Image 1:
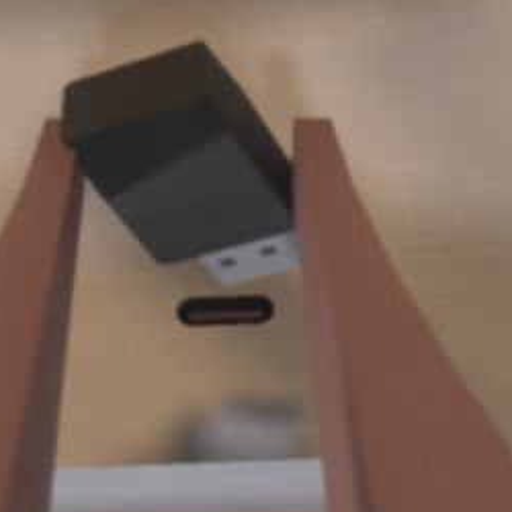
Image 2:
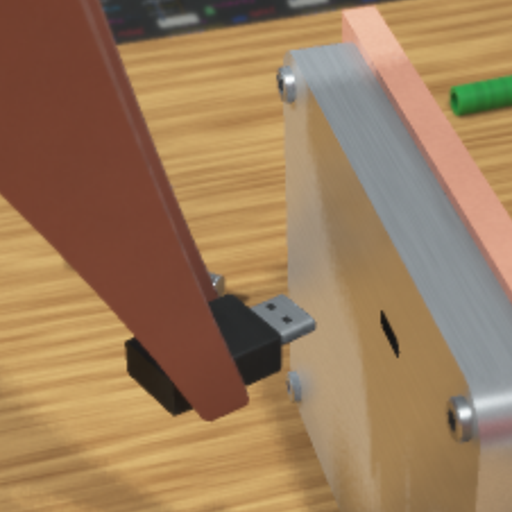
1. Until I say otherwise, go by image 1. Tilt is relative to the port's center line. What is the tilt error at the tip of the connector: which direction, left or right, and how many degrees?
Right, 22°
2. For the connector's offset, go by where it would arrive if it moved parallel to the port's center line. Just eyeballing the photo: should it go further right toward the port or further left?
It should go further left.
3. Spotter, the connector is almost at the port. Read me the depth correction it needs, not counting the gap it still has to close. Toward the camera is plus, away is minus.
-3.7 mm
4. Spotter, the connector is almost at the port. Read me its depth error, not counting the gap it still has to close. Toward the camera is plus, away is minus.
+3.7 mm
